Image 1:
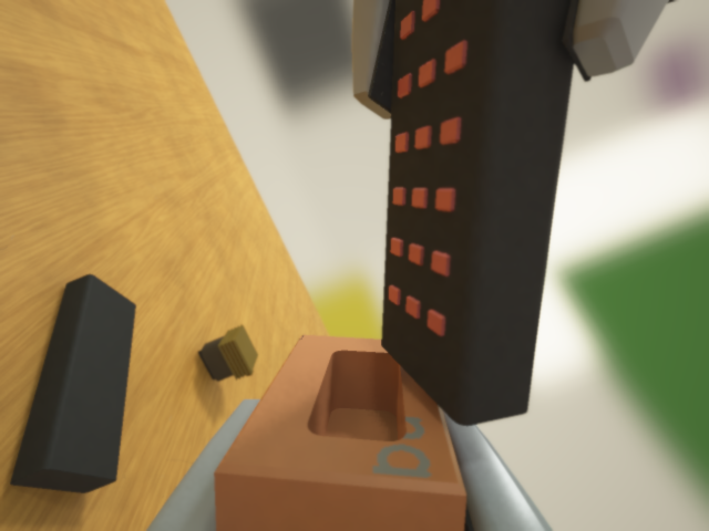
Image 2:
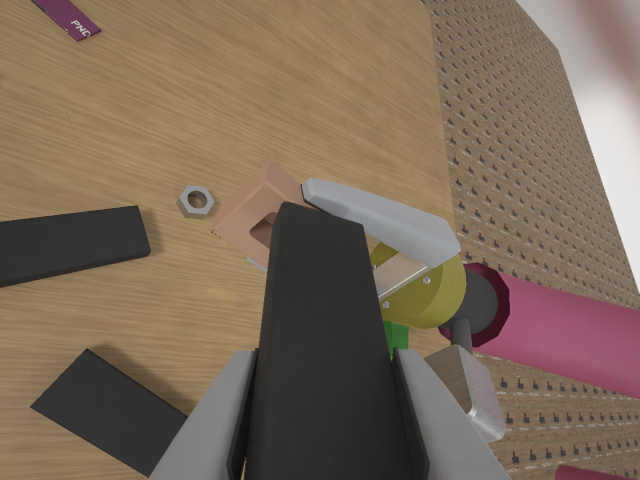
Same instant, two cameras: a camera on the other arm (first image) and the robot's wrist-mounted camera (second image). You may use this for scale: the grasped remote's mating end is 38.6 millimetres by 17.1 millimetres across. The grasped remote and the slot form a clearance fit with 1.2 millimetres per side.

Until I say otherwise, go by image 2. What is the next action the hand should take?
Tilt the grasped remote's rear end 2° to the left, pivoting on its tip. Roll it 24° clockwise, as seen from its rear end. Shift the grasped remote 12 mm to the left and 15 mm further from the camera. Then slide it straight in.
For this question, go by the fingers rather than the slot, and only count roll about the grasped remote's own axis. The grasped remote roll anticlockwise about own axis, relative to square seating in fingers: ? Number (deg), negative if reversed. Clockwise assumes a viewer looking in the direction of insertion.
-24
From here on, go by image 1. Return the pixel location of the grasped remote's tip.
(442, 372)
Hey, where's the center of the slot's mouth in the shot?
(361, 385)
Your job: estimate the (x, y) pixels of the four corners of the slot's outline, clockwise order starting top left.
(333, 349), (399, 353), (407, 443), (303, 434)
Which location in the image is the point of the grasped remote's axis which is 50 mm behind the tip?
(459, 155)
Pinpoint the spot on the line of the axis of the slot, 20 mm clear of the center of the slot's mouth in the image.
(364, 304)
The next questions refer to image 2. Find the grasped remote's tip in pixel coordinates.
(318, 226)
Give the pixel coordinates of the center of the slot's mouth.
(292, 245)
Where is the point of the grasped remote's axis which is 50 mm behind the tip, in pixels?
(322, 323)
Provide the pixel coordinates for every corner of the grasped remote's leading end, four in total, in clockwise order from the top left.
(282, 199), (365, 224), (348, 250), (270, 228)
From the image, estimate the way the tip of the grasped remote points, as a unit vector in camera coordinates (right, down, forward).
[-0.02, -0.66, 0.75]
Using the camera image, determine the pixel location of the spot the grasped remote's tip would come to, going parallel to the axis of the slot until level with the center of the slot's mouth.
(318, 221)
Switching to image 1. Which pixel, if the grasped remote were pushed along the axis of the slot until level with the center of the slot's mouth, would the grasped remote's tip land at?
(441, 387)
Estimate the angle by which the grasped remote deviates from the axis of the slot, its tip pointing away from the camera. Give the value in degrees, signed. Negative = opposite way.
3
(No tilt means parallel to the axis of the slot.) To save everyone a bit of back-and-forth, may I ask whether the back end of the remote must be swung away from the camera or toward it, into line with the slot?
Away
